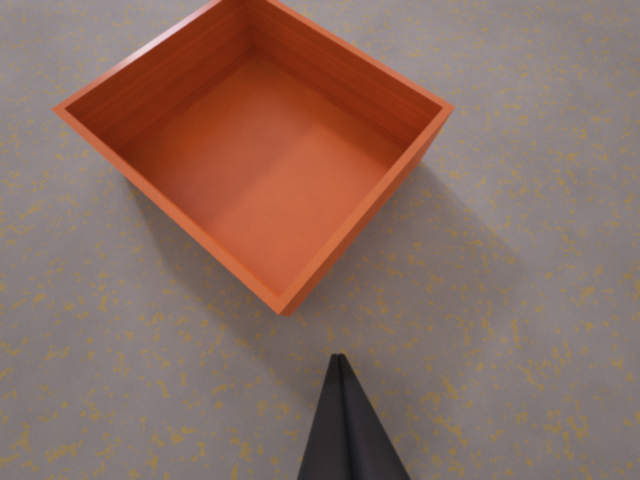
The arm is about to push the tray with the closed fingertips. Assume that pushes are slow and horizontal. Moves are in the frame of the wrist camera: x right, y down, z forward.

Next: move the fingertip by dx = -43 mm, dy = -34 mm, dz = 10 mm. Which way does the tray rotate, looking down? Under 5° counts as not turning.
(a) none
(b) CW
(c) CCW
b

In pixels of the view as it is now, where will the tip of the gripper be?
[251, 281]
